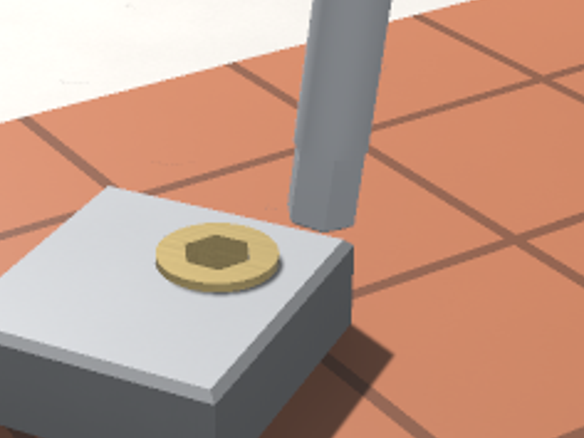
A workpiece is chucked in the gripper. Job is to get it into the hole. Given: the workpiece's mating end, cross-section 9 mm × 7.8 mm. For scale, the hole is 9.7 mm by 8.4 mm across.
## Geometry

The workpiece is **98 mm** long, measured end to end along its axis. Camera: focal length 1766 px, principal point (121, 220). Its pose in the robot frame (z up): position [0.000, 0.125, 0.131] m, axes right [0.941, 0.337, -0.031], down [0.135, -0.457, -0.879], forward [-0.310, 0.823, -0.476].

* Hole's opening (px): (217, 252)
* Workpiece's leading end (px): (319, 218)
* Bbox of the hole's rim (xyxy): [185, 235, 249, 269]
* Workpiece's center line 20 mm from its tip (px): (342, 67)
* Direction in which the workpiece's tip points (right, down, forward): [-0.08, 0.88, 0.46]
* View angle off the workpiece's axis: 63 degrees
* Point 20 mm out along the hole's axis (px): (216, 115)
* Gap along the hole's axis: 12.4 mm
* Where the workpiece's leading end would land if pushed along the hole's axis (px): (317, 305)
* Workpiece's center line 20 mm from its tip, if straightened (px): (323, 68)
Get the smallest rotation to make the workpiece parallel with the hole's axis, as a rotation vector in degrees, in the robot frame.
[3, -6, 0]
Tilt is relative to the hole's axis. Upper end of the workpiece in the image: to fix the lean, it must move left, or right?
left
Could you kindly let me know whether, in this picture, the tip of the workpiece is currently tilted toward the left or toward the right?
The tip is tilted toward the left.
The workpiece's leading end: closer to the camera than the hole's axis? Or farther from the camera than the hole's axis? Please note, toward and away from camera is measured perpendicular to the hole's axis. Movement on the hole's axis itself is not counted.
Closer
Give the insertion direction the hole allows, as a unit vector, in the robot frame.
[0.00, 0.00, -1.00]
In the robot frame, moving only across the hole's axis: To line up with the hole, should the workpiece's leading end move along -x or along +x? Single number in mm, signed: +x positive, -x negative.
-16.0
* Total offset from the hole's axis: 18.5 mm
